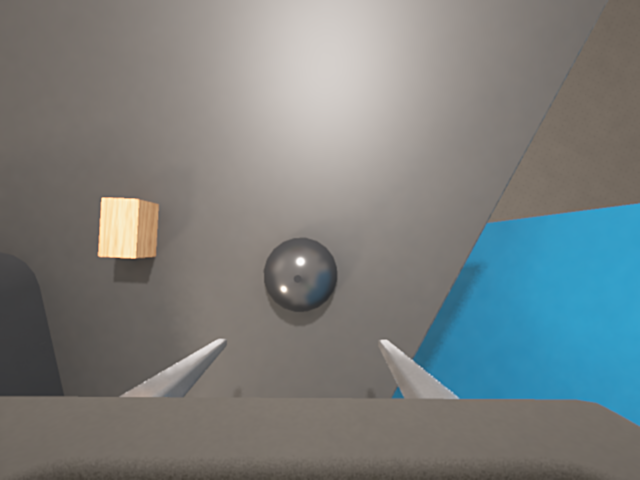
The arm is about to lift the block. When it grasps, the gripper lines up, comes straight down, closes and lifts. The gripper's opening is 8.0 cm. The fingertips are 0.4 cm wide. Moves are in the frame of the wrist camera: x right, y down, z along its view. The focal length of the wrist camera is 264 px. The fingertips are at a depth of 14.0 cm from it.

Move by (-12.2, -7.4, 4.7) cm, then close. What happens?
It's held firmly, and lifts cleanly.

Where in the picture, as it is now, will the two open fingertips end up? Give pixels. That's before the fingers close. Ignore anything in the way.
(77, 211) and (190, 212)

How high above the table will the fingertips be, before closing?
0.3 cm
